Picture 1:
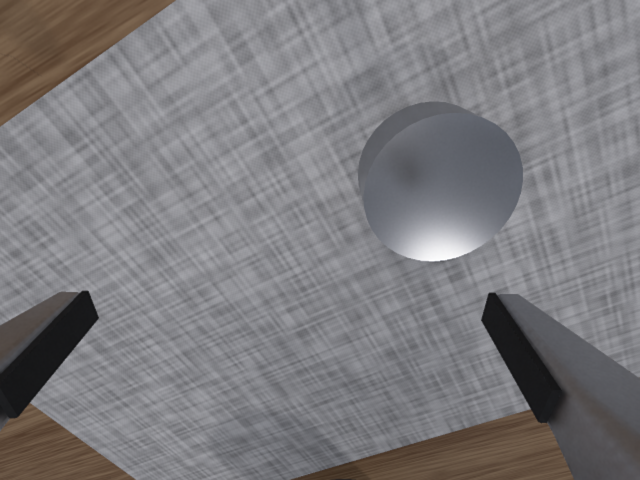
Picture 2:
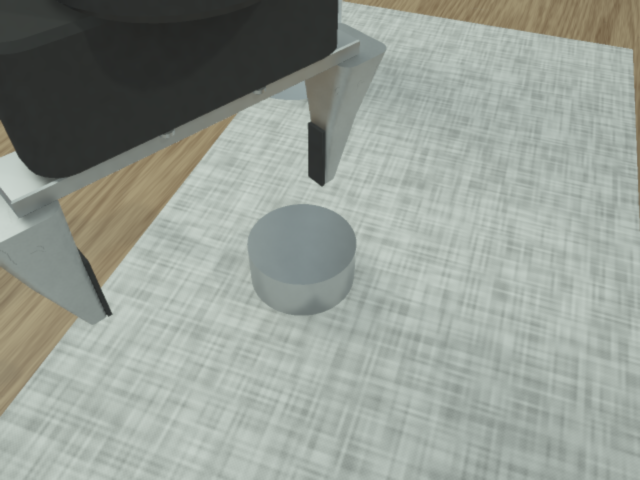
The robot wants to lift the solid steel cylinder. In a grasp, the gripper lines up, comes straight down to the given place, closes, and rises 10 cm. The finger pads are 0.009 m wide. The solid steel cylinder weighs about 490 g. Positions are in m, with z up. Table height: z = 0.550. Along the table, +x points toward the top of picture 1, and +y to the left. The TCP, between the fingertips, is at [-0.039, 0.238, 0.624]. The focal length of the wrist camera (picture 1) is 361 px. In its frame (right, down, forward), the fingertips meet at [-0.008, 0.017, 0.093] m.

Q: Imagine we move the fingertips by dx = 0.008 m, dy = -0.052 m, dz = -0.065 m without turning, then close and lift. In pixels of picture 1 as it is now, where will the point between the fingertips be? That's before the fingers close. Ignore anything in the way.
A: [429, 187]

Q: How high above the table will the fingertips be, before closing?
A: 0.009 m

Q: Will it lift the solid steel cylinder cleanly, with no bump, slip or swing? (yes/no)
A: yes

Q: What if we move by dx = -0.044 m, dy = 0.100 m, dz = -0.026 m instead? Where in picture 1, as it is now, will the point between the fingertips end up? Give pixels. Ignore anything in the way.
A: [39, 350]

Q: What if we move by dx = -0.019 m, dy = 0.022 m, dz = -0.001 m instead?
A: [213, 353]
